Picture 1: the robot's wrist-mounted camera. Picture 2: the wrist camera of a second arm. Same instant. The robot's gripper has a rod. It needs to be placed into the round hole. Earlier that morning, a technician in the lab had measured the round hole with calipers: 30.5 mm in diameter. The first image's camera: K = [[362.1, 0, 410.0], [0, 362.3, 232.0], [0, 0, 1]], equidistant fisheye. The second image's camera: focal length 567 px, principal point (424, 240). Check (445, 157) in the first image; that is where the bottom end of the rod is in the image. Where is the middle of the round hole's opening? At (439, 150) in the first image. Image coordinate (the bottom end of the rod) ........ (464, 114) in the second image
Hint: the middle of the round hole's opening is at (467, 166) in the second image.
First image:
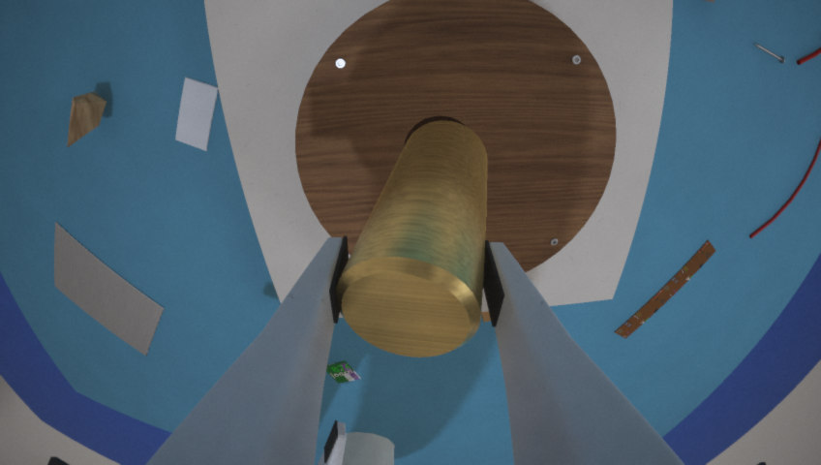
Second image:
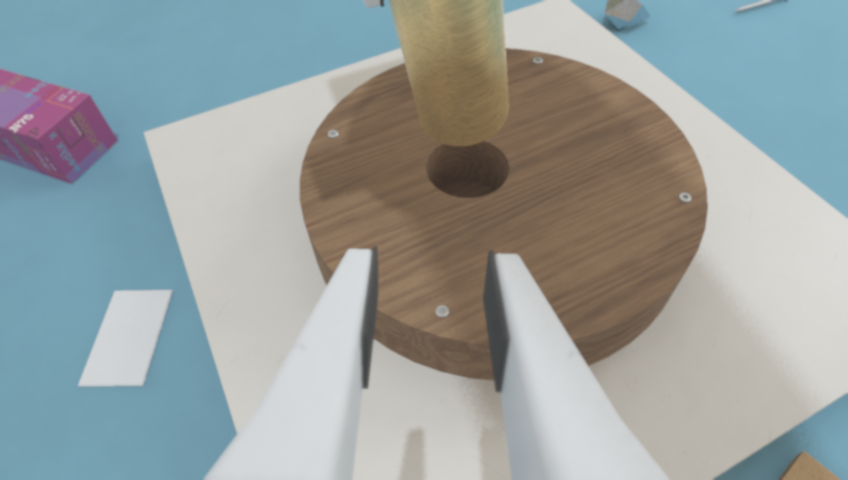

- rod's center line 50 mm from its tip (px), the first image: (423, 244)
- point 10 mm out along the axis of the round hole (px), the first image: (441, 159)
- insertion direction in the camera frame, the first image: [0.00, -0.54, 0.84]
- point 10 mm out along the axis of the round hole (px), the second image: (468, 146)
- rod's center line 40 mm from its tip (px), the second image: (449, 19)
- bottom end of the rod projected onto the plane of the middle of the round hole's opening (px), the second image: (462, 158)
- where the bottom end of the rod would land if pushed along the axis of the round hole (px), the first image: (441, 140)
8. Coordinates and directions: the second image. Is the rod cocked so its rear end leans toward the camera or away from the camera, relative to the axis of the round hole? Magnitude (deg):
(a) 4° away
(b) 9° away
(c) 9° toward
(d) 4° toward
c
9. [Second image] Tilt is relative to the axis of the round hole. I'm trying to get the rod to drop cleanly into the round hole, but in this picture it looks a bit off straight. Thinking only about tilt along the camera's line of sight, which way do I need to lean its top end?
Away from the camera
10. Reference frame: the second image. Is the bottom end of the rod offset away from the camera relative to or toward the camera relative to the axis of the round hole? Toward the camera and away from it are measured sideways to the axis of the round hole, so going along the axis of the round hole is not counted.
away
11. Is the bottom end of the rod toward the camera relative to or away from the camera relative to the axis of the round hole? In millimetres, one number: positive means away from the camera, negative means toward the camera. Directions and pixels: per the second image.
4.5
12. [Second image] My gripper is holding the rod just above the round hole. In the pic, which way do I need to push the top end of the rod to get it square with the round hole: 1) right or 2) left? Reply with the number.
1
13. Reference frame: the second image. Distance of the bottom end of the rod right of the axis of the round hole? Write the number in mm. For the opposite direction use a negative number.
-1.8
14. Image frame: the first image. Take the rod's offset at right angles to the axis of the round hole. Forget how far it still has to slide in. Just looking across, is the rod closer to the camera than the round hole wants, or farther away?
closer
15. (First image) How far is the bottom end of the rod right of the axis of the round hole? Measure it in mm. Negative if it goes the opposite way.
1.6
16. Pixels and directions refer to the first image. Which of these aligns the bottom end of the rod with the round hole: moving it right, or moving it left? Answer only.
left
